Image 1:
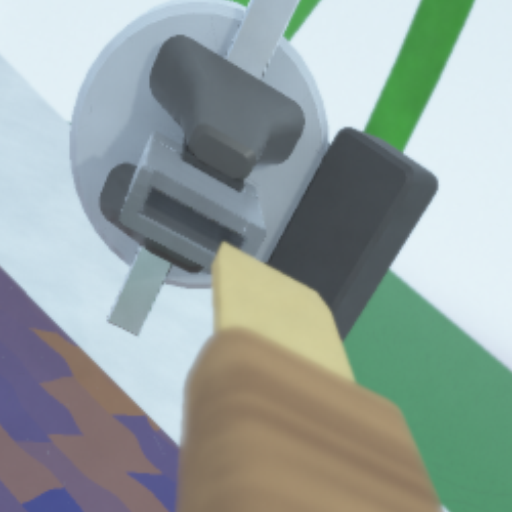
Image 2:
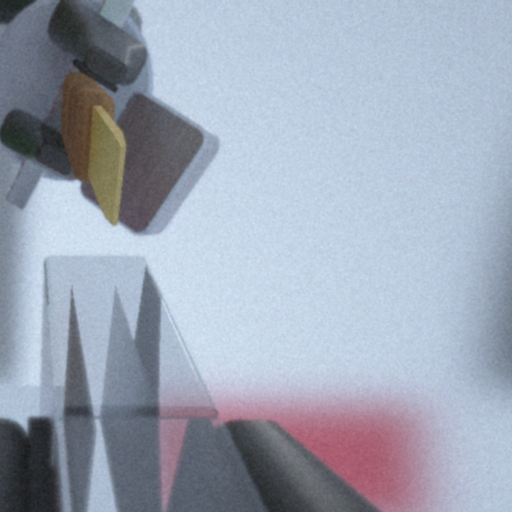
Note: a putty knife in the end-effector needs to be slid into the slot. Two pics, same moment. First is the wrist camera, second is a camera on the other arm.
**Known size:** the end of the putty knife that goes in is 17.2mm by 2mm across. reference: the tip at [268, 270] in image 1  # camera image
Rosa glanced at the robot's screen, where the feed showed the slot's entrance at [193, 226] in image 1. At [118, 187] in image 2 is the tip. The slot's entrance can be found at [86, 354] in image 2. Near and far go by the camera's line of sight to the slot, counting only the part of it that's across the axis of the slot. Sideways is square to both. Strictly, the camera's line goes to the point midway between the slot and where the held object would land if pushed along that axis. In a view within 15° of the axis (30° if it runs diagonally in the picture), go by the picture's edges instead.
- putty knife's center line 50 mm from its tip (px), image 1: [298, 425]
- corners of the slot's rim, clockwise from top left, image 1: [151, 188], [245, 239], [232, 263], [140, 213]
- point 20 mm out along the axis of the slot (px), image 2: [74, 287]
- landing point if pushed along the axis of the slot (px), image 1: [252, 193]
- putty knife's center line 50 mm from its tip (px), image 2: [92, 137]
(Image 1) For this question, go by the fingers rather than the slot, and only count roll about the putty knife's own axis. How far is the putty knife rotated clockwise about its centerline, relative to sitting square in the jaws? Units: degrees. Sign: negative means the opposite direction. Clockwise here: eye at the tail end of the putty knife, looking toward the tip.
28
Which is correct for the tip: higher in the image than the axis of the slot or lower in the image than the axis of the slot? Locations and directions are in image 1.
higher
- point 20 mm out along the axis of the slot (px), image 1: [191, 255]
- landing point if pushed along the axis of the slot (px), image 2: [178, 303]
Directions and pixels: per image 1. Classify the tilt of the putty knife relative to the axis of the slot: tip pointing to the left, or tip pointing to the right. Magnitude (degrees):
0°
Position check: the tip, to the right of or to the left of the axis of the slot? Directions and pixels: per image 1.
right
